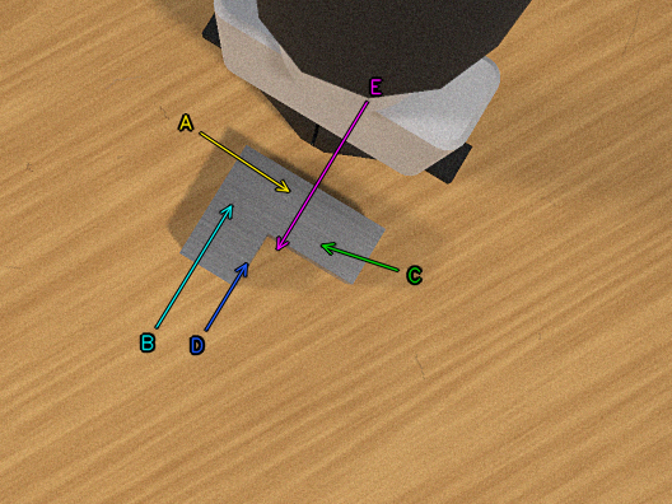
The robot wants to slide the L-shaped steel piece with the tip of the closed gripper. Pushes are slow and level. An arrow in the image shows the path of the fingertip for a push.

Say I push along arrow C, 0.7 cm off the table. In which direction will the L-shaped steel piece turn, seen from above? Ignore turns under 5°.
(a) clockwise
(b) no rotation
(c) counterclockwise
b
